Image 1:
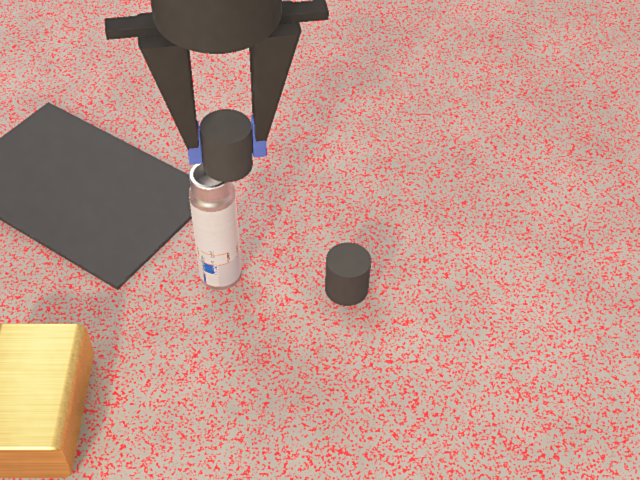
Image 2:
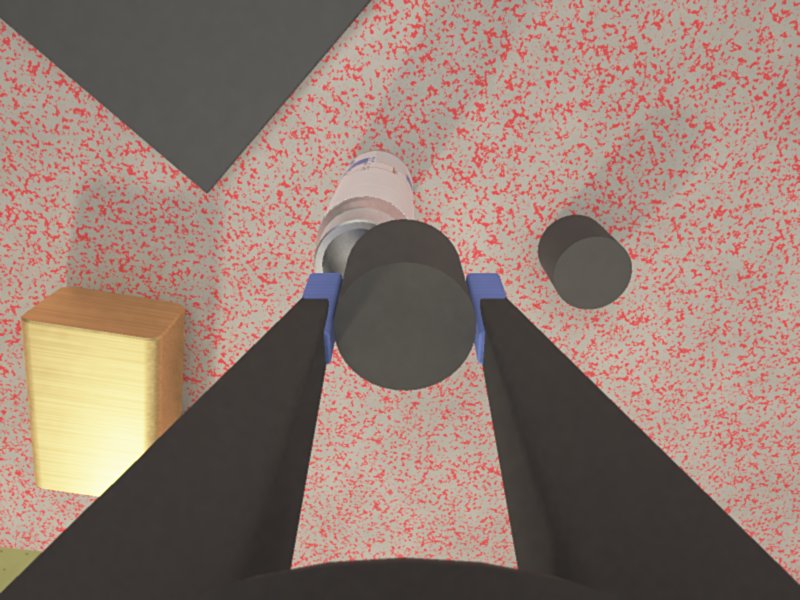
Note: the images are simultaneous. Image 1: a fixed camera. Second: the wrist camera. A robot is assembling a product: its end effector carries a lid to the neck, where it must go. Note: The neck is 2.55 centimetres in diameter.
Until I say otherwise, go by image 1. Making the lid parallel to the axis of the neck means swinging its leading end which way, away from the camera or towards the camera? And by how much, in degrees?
towards, 0.3 degrees
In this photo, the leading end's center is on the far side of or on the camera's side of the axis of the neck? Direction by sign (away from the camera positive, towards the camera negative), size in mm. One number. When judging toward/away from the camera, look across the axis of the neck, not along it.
0.3
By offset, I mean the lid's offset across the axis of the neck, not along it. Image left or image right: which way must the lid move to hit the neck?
Image left
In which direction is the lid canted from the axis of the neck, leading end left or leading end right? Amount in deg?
left, 0.8 degrees
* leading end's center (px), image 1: (228,164)
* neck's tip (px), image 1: (210,173)
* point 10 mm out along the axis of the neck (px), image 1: (208,161)
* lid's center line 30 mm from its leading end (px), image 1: (225,127)
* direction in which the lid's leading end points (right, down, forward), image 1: [-0.03, 0.65, 0.76]
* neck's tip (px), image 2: (361,266)
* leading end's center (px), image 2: (403,275)
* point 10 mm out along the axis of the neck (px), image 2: (358,280)
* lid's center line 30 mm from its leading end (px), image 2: (404,327)
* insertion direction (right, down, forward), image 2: [0.00, -0.40, 0.92]
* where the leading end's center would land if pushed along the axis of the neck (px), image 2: (403,267)
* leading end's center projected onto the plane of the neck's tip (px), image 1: (228,171)
